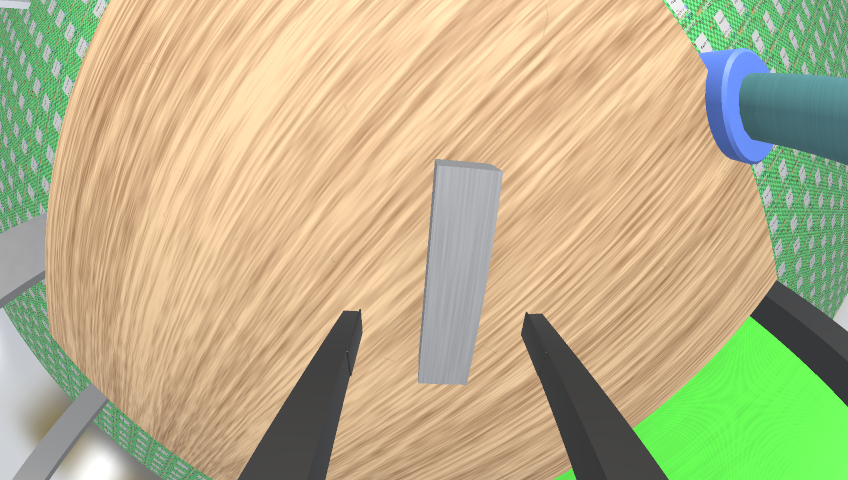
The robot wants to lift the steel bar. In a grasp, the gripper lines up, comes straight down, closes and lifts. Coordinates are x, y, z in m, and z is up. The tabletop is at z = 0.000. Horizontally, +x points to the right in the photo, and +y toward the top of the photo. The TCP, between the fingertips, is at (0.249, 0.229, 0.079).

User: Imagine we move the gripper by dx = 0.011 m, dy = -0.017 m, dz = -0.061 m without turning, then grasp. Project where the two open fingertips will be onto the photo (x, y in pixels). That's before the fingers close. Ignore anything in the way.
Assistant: (401, 284) and (509, 286)

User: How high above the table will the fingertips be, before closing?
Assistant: 0.017 m

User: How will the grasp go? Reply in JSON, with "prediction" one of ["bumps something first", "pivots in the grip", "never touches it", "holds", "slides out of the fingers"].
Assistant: {"prediction": "holds"}

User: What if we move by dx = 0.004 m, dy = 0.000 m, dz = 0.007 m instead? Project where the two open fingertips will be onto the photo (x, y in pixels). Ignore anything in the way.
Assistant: (370, 331) and (538, 332)

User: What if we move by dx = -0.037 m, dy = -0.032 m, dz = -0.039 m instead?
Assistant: (313, 325) and (427, 331)

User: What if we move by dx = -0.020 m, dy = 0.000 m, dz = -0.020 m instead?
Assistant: (325, 293) and (466, 298)

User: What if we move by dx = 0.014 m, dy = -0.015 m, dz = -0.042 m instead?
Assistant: (404, 298) and (523, 299)
